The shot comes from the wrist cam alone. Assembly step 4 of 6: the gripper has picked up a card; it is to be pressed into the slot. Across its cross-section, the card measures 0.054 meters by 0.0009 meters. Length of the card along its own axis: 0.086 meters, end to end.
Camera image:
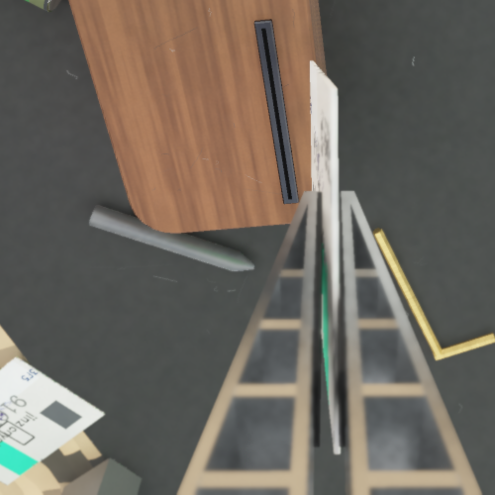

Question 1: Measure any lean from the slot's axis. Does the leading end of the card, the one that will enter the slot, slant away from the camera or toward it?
away
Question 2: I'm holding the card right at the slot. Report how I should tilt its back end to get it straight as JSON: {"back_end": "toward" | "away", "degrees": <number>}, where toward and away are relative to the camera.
{"back_end": "away", "degrees": 17}
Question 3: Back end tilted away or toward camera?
toward
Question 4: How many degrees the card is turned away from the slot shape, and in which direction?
6° clockwise
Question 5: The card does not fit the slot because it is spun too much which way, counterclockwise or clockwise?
clockwise
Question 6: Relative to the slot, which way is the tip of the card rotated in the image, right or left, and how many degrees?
Left, 2 degrees
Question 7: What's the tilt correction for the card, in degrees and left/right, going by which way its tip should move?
2° right
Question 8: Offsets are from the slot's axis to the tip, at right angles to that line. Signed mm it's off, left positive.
-11.0 mm
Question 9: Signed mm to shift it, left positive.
11.0 mm
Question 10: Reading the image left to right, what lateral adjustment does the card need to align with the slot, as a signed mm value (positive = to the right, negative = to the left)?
-11.0 mm
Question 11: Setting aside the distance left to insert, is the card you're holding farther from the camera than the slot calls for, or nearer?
Farther
